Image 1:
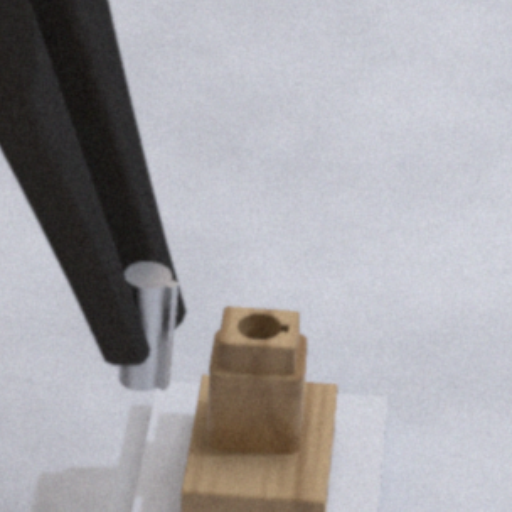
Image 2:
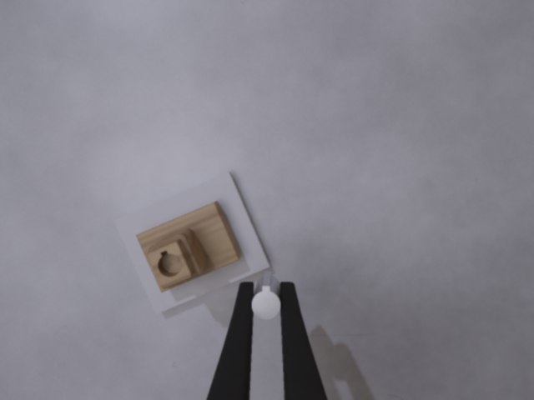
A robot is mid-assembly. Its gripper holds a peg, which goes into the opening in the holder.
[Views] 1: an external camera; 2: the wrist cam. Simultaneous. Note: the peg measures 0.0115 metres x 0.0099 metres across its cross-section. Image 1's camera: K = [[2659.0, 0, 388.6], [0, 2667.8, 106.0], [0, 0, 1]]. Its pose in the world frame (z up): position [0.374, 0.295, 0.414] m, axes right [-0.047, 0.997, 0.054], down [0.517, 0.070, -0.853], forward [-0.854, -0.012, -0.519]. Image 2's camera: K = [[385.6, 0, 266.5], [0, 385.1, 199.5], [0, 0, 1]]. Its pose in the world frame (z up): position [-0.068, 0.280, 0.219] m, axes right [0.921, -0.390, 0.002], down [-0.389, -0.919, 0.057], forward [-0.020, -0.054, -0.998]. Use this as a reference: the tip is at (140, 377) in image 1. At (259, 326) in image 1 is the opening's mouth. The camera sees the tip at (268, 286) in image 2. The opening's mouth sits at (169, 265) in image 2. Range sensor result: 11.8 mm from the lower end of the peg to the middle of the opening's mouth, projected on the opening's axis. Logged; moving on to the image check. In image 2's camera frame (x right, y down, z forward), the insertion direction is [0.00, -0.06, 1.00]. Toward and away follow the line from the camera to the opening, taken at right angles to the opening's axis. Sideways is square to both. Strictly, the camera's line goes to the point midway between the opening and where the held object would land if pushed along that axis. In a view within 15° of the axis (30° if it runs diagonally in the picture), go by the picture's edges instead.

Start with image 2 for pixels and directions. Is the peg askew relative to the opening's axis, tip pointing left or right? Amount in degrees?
Right, 3 degrees
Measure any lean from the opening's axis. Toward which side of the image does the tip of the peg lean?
Right
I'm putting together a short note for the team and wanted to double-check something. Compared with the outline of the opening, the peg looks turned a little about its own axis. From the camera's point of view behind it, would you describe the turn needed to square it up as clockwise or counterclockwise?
Counterclockwise
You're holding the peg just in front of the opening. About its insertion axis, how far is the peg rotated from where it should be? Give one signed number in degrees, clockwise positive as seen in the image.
+23°
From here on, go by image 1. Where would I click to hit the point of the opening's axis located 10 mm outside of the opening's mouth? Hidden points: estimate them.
(260, 290)
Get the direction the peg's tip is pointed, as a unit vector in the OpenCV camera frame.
[-0.11, 0.85, 0.51]
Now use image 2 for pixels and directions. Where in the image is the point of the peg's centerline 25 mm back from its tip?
(266, 303)
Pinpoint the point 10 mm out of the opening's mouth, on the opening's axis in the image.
(163, 270)
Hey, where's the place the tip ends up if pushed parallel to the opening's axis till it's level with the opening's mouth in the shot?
(268, 279)
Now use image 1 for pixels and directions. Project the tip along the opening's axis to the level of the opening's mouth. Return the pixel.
(140, 420)
